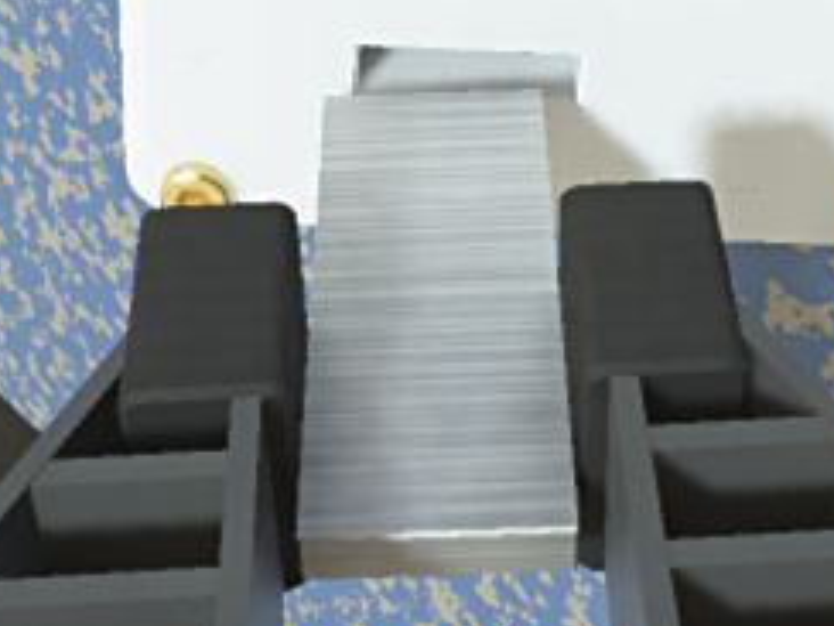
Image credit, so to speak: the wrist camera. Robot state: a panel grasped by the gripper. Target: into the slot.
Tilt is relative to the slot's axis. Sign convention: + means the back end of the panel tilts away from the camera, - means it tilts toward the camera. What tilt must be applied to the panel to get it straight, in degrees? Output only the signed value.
+2
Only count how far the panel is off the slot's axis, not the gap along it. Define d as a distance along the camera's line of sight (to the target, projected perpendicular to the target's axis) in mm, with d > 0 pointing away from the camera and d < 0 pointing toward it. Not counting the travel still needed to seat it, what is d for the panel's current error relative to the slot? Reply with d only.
1
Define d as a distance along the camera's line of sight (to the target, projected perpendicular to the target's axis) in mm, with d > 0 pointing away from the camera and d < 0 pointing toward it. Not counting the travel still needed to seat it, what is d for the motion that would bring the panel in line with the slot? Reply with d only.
-1
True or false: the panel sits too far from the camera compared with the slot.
True
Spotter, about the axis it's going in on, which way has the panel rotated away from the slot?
Counterclockwise
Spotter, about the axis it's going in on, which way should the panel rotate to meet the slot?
Clockwise
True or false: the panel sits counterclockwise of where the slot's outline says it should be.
True.
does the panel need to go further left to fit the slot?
no
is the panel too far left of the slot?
yes
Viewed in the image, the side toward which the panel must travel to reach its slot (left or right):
Right
